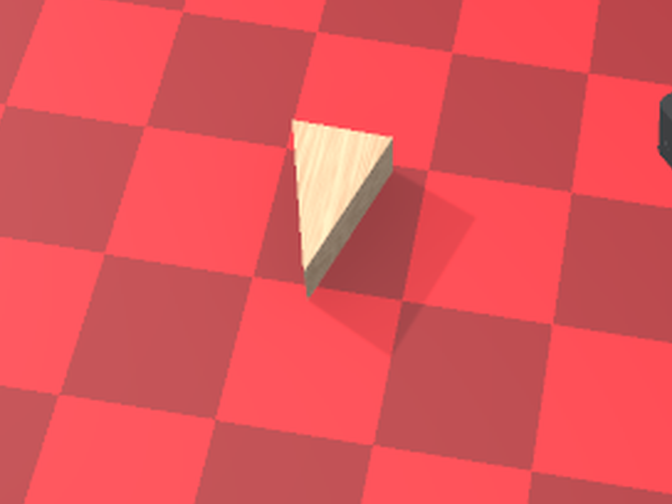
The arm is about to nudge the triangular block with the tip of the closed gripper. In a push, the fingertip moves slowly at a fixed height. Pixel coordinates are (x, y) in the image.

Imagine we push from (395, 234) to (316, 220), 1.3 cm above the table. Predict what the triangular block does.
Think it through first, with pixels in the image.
In the image, it goes mostly left.
The center of mass is at (331, 190).
The push's line passes below the center of mass.
Pushing left, below the center of mass, turns it clockwise.
Answer: It slides, and turns clockwise by about 30° (seen from above).
